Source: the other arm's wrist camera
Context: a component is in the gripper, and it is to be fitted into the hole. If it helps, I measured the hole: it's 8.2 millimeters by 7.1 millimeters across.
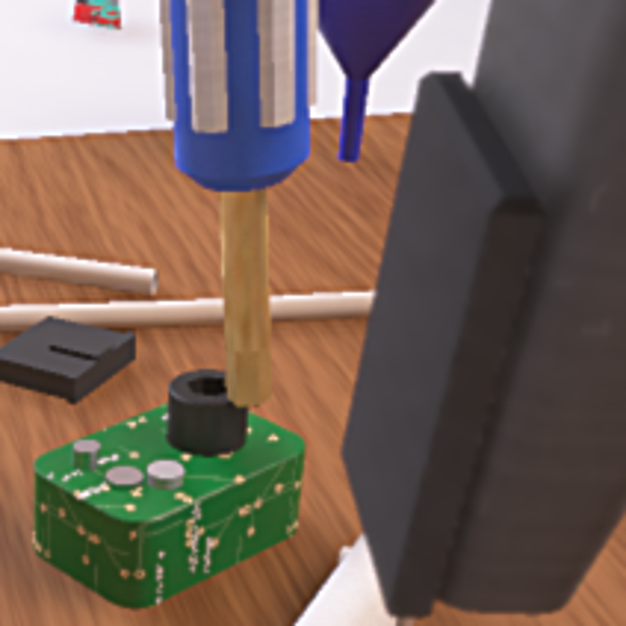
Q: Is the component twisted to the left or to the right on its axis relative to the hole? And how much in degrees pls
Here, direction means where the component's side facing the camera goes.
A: Unclear from this view: probably between 3° left and 28° right. A closer look or another angle would help.
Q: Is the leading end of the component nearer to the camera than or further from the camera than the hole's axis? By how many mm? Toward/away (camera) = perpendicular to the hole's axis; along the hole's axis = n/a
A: Nearer, 5.1 mm
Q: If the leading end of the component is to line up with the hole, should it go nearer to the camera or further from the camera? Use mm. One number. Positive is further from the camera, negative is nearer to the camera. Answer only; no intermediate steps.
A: 5.1
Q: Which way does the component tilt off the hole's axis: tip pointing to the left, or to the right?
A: Right
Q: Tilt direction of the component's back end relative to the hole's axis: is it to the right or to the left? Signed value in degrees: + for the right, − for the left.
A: -6
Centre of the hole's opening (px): (209, 386)
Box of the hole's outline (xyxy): [186, 376, 232, 396]
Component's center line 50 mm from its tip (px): (240, 88)
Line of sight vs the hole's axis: 64°
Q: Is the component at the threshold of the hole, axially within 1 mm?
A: Yes
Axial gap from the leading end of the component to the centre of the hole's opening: 0.4 mm
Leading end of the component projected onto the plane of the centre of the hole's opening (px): (249, 401)
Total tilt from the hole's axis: 6°
